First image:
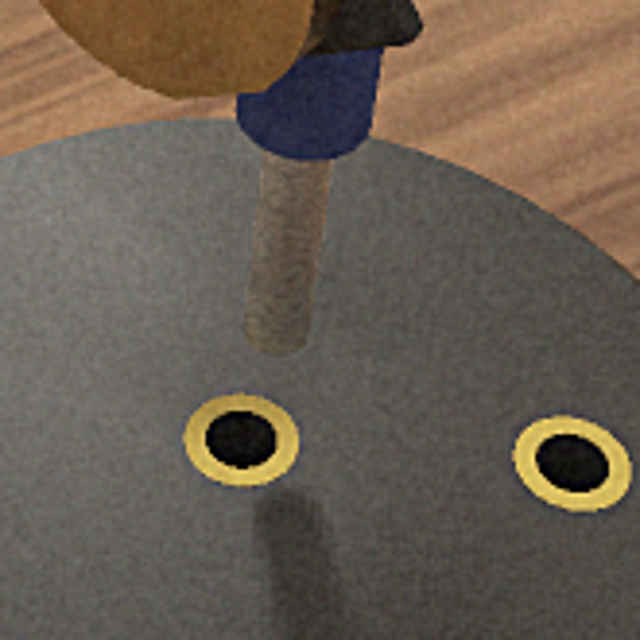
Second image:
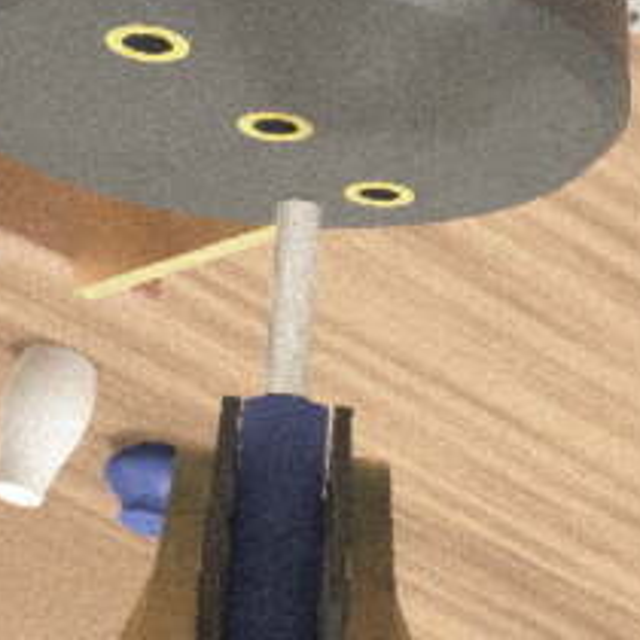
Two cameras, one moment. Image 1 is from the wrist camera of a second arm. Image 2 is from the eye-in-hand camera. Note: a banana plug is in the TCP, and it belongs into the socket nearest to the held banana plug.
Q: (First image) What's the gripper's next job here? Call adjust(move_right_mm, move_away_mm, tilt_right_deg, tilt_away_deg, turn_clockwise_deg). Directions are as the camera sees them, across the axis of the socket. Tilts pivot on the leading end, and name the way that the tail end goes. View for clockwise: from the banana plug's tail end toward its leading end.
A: adjust(-1.6, -2.3, -2, 1, 0)
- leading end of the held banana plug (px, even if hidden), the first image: (275, 337)
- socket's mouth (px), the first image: (241, 439)
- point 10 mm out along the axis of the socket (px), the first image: (248, 326)
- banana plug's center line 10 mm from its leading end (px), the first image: (290, 218)
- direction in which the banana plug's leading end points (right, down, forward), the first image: [-0.06, 0.82, 0.58]
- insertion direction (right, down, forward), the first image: [-0.02, 0.83, 0.56]
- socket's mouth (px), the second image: (275, 126)
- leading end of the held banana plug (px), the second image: (299, 199)
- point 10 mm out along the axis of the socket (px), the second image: (266, 230)
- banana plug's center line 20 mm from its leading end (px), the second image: (284, 428)
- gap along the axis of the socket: 6.8 mm
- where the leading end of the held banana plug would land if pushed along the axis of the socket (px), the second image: (305, 129)
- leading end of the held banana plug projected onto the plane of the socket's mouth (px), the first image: (269, 412)
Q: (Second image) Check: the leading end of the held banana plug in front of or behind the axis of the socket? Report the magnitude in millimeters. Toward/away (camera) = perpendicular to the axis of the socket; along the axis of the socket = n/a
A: behind, 0.2 mm
